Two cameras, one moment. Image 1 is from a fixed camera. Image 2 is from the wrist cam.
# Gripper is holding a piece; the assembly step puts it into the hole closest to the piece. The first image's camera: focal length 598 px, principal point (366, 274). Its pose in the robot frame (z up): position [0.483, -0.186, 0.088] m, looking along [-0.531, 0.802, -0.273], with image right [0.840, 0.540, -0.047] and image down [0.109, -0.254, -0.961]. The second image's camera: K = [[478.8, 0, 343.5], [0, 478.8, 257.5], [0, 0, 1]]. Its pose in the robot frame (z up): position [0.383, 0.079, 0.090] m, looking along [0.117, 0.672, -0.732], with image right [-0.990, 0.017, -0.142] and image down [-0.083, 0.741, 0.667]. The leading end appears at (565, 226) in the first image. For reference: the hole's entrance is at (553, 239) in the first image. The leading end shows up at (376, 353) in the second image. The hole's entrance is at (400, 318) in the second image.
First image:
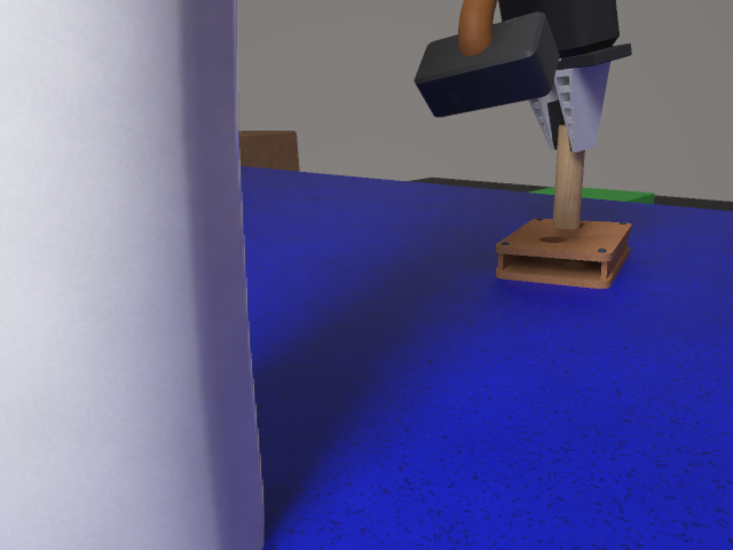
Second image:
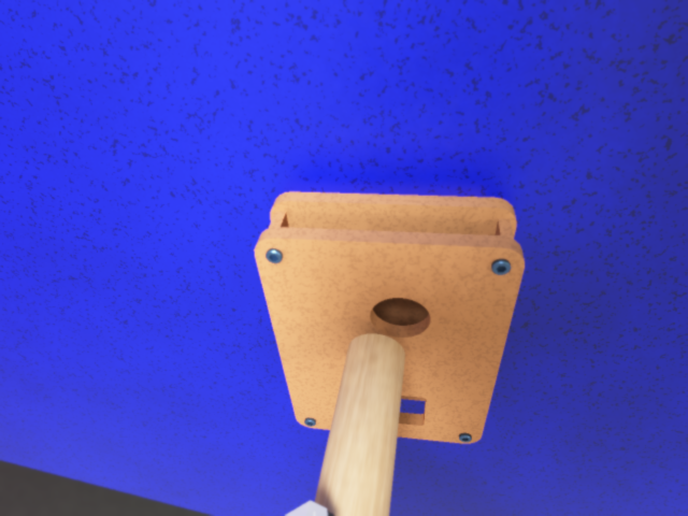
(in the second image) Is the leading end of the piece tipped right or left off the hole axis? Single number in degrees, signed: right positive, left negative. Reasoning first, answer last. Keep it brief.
Leading end at (376, 353)
30 mm back along its center line: (359, 456)
If it were straight, that would be at (364, 459)
The difference has a component of 4.6 px left
At about 4.39 px/mm, that's 4.6 / 4.39 = 1.0 mm
Its tail end leans asin(1.0 / 30) = 2° that way, so its leading end points right
Final answer: 2
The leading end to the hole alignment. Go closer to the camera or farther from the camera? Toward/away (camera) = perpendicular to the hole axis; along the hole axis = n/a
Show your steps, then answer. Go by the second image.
The second image: leading end at (376, 353), hole at (400, 318)
The first image: leading end at (565, 226), hole at (553, 239)
Let g be the gap along the axis, d the offset away from the second image's camera, and s the offset to the right in the second image
s ≈ -5.5 mm
In the second image it looks 10.0 mm out along the axis: 0.76 g + 0.65 d + 0.02 s = 10.0
In the first image it looks 8.5 mm out along the axis: 0.98 g + 0.21 d + 0.06 s = 8.5
Solving: g = 7.6 mm, d = 6.7 mm
Final answer: closer
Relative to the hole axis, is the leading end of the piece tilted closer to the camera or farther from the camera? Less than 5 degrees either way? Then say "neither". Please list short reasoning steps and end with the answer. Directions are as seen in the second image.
Leading end at (376, 353)
30 mm back along its center line: (359, 456)
If it were straight, that would be at (364, 459)
The difference has a component of 2.2 px closer to the camera
At about 2.01 px/mm, that's 2.2 / 2.01 = 1.1 mm
Its tail end leans asin(1.1 / 30) = 2° that way, so its leading end points farther from the camera
Final answer: neither
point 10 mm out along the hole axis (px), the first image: (553, 223)
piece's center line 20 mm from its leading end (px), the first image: (567, 194)
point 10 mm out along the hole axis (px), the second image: (397, 347)
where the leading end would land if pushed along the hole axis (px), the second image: (378, 331)
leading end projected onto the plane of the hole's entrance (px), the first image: (565, 238)
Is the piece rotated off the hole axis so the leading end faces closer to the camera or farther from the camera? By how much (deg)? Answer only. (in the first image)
3 degrees farther
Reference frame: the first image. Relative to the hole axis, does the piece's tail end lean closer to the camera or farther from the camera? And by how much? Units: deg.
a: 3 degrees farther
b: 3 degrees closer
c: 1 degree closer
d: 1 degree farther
b
